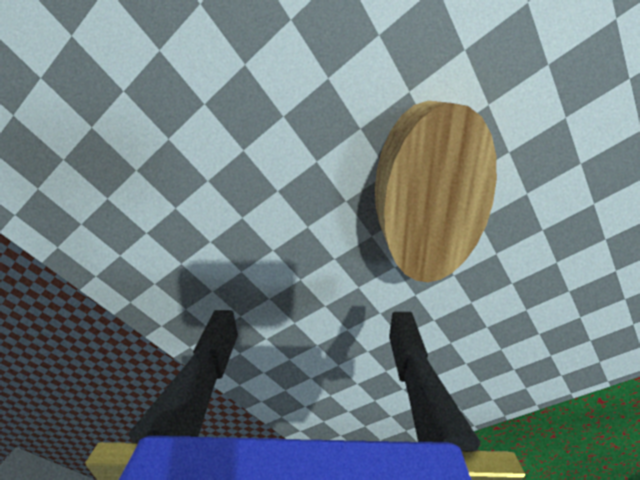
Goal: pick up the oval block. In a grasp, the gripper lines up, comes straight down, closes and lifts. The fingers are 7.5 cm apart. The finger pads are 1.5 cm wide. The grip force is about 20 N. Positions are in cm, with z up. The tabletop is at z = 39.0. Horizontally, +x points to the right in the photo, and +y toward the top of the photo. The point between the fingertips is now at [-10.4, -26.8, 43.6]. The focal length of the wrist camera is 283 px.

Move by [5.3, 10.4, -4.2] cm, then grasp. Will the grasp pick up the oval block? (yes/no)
no

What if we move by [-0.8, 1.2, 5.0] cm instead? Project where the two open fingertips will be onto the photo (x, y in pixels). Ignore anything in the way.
[158, 409] and [398, 413]

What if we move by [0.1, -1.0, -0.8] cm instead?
[244, 327] and [386, 328]

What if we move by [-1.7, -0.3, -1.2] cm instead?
[211, 309] and [352, 311]

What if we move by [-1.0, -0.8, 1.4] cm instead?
[207, 357] and [371, 360]

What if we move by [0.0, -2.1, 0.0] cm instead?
[241, 353] and [385, 355]

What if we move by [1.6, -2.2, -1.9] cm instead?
[278, 329] and [408, 330]

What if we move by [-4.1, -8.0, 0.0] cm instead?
[188, 417] and [308, 420]

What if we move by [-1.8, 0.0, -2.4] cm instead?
[217, 291] and [349, 292]
